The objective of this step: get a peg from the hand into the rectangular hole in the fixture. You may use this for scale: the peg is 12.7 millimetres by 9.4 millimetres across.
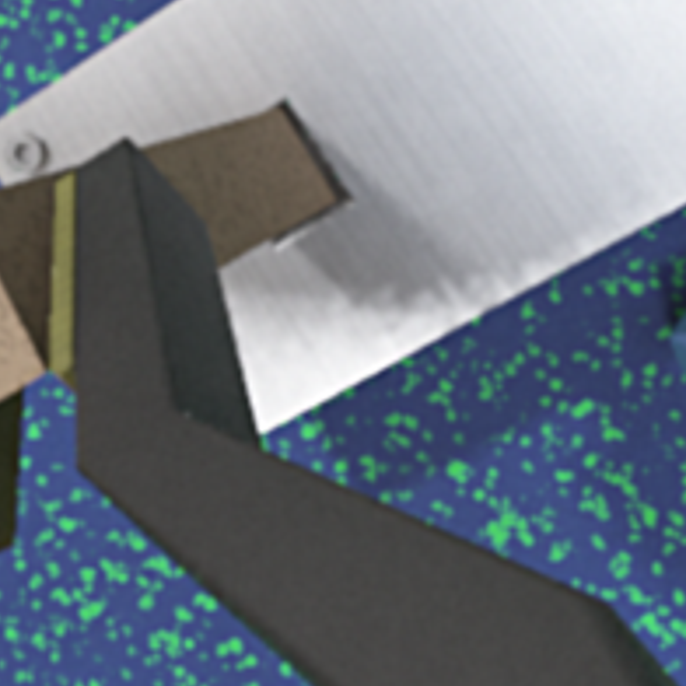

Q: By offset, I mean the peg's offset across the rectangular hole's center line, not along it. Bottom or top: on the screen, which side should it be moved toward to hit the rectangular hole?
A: bottom
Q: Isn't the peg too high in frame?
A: Yes
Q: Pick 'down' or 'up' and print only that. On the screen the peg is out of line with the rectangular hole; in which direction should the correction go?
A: down
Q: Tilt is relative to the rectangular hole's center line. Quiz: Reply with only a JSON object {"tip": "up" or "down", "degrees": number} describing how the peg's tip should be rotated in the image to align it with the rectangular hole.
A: {"tip": "up", "degrees": 2}
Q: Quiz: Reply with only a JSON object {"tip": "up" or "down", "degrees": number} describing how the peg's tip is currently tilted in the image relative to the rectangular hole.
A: {"tip": "down", "degrees": 2}
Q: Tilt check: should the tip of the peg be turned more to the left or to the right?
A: left
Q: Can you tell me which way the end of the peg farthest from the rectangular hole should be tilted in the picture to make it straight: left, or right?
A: Right
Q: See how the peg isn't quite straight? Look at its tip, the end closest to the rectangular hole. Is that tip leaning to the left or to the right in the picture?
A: Right
